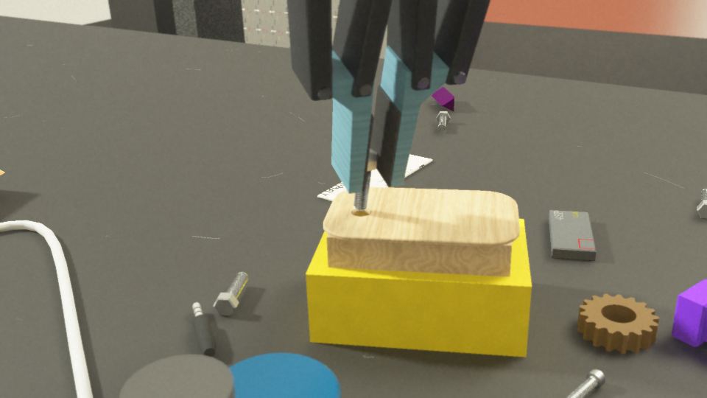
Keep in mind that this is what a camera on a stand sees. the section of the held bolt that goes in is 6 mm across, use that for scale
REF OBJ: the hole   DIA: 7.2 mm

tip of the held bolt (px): [360, 206]
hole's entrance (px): [361, 212]
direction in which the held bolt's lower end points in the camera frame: [-0.09, 0.78, 0.62]
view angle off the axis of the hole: 65°
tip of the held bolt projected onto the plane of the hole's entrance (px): [360, 211]
